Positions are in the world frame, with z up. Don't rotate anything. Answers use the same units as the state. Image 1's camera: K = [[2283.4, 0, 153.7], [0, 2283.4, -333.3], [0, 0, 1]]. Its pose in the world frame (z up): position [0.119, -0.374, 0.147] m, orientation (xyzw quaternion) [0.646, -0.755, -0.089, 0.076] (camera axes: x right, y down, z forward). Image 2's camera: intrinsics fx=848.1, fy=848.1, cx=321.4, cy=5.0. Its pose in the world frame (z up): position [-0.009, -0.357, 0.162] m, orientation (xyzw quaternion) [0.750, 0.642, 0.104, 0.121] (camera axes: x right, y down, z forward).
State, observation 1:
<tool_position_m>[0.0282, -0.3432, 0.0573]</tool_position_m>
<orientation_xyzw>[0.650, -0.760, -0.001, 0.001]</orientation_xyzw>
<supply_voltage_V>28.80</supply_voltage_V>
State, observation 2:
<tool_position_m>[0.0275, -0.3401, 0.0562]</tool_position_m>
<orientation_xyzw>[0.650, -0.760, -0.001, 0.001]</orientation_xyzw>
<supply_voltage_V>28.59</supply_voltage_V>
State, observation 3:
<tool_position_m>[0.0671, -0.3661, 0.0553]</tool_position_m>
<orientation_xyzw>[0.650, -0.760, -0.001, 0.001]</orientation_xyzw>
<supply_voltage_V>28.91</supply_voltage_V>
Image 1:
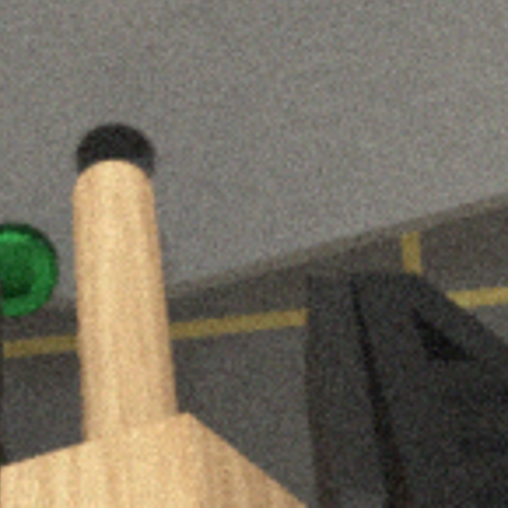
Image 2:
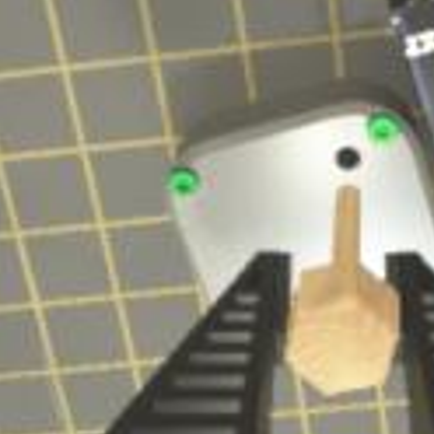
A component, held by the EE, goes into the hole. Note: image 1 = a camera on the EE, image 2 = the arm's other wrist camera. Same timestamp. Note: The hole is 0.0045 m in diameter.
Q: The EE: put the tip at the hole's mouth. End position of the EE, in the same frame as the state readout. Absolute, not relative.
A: [0.0650, -0.3657, 0.0469]

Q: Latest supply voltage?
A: 28.91 V
